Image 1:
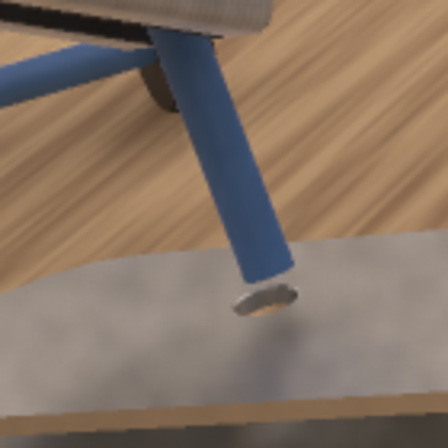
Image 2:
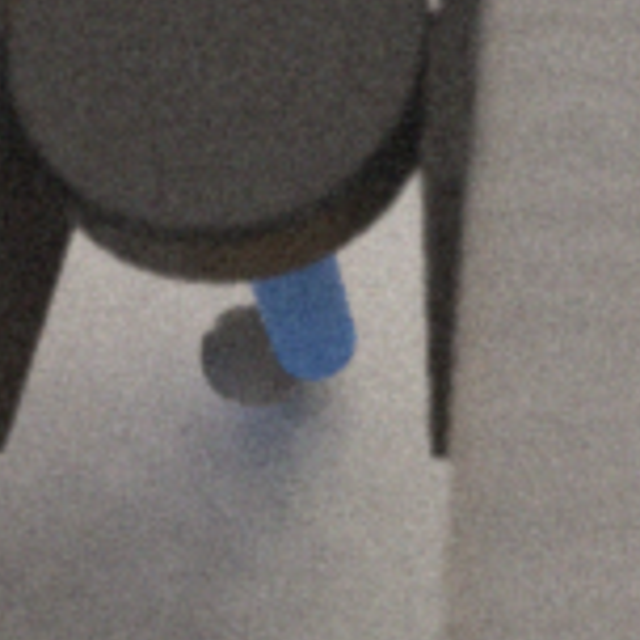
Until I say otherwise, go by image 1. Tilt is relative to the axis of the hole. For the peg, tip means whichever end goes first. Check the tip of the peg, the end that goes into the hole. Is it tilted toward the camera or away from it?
Toward the camera
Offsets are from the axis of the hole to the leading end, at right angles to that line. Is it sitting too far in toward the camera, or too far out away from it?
Too far in toward the camera
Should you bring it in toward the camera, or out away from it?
Out away from it
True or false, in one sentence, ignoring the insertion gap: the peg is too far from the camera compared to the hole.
False, it is not too far from the camera.
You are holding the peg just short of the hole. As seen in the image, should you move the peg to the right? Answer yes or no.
No
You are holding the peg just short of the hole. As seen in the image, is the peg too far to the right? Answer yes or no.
Yes
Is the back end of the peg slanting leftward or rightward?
It slants leftward.
